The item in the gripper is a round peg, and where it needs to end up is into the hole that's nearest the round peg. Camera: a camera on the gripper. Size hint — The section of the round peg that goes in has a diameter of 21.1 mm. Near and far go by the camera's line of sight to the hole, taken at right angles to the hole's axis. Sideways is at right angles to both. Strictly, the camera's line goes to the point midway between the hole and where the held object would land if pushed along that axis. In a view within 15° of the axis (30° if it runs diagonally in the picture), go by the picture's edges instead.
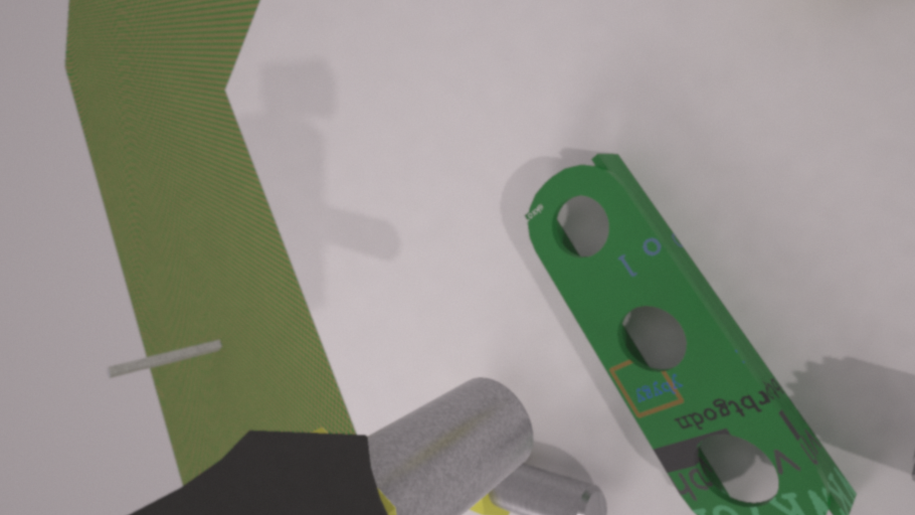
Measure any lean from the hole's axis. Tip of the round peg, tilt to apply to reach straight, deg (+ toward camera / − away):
3°
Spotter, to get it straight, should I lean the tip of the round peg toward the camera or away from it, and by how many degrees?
Toward the camera, 3°
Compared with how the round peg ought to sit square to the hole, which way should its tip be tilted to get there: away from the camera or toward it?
Toward it
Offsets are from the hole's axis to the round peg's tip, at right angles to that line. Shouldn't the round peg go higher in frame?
No
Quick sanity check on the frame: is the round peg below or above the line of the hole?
Above
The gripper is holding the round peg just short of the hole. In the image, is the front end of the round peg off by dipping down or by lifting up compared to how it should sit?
up
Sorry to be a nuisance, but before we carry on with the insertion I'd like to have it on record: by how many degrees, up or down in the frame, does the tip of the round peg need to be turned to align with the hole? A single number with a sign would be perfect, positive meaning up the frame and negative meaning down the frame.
-4°
